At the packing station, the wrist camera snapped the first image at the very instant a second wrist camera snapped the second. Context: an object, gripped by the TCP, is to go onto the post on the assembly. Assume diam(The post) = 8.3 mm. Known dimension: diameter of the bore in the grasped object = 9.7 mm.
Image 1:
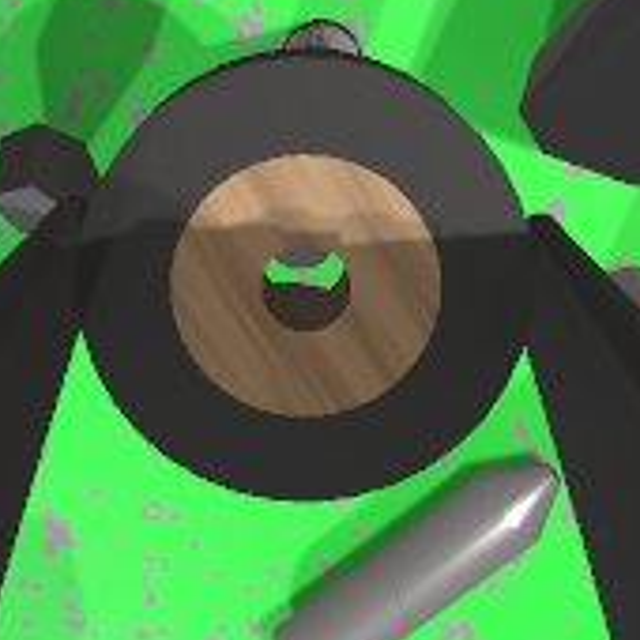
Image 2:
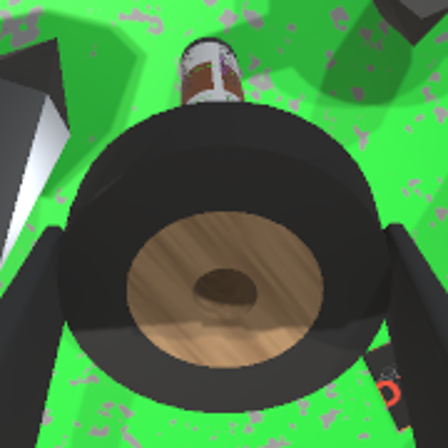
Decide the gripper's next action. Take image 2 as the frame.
Tilt the object's back end 3° to the right and 7° toward the viewer, pivoting on its leading end. Shift the object 1 mm away from the viewer. Then push it straight on.
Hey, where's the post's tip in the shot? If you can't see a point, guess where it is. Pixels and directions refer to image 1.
x=300, y=237
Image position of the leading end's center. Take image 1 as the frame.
x=304, y=257
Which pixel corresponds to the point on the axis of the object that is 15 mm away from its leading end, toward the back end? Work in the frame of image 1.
x=305, y=288
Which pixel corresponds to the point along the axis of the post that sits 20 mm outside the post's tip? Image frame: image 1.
x=293, y=299
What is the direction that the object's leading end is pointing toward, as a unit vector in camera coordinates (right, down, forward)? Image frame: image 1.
[0.01, -0.12, 0.99]
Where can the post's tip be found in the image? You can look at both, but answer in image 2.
x=227, y=235
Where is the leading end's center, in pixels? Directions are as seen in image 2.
x=224, y=238
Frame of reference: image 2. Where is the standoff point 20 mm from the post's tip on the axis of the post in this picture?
x=233, y=296
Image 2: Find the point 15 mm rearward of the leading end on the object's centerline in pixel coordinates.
x=224, y=294
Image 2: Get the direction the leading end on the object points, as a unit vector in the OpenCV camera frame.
[0.01, -0.57, 0.82]
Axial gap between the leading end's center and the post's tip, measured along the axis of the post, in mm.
3 mm
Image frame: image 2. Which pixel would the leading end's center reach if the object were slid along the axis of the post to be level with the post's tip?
x=223, y=228
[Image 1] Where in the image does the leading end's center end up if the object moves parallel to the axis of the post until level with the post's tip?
x=305, y=248
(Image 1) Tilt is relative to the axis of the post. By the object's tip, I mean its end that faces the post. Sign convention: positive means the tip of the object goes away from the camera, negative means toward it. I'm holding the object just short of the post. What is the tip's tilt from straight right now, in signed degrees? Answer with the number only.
7
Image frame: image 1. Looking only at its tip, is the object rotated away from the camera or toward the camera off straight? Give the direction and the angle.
Away from the camera, 7°
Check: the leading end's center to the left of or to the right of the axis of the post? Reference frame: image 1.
Right
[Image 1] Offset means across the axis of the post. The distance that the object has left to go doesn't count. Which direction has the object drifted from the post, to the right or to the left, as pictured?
It has drifted to the right.
